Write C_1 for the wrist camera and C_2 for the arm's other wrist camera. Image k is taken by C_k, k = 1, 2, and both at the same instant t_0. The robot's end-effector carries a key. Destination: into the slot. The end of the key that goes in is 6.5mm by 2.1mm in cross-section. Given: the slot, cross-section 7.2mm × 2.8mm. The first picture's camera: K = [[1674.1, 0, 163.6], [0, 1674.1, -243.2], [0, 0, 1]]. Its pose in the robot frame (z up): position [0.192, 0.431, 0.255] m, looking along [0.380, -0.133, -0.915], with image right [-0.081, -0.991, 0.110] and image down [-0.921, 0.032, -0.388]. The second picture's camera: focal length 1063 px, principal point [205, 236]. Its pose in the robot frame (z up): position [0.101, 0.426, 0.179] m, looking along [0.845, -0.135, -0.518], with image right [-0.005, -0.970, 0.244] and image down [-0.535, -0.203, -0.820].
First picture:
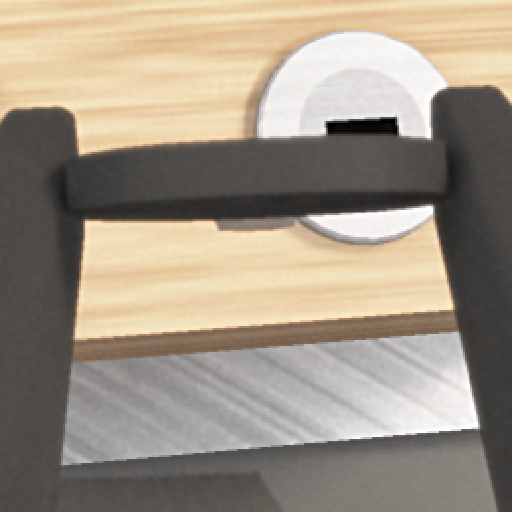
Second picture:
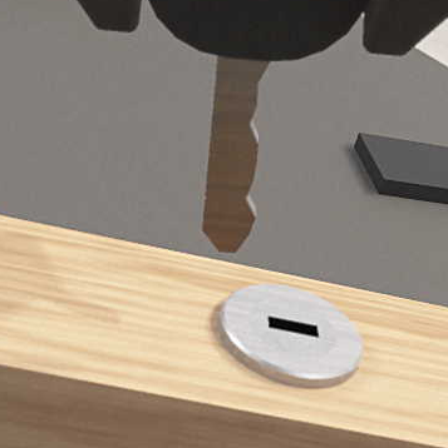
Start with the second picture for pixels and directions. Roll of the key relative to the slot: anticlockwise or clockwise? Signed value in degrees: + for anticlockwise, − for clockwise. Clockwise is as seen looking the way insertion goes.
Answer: -2
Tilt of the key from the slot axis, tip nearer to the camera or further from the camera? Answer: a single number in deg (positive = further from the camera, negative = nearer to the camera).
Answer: 6
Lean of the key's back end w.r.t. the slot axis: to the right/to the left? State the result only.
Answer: Left
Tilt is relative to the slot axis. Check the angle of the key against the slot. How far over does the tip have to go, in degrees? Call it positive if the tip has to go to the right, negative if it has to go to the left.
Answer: -9°
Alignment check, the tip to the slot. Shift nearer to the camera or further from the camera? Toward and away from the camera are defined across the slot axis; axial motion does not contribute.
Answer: Further
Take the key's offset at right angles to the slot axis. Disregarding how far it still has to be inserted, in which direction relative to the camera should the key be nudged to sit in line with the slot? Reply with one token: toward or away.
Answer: away
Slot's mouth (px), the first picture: [363, 132]
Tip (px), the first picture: [258, 218]
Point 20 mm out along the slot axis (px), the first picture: [414, 90]
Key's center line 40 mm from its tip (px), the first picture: [256, 180]
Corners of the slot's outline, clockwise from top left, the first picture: [324, 120], [397, 116], [401, 144], [328, 149]
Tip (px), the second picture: [227, 247]
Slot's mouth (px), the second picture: [293, 326]
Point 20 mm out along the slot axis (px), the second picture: [337, 206]
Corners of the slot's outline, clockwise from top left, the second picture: [267, 316], [317, 325], [319, 338], [268, 328]
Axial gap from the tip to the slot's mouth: 16 mm
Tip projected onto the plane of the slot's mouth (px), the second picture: [195, 350]
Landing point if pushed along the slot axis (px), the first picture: [230, 242]
